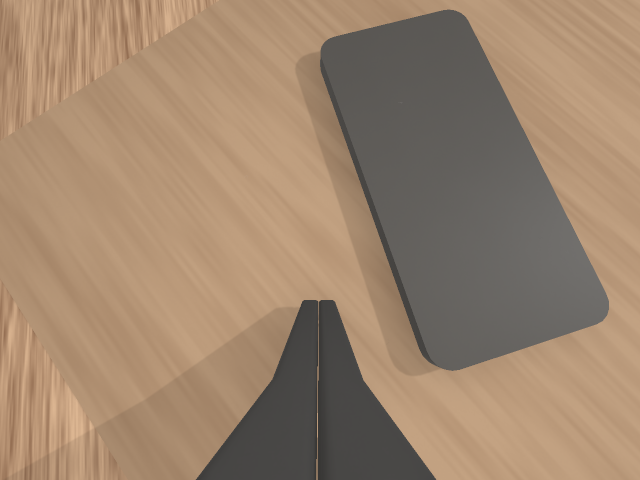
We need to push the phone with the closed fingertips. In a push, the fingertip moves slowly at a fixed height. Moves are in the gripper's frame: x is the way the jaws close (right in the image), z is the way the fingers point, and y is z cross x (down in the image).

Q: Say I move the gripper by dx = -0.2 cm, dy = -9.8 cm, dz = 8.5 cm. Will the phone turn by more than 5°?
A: No
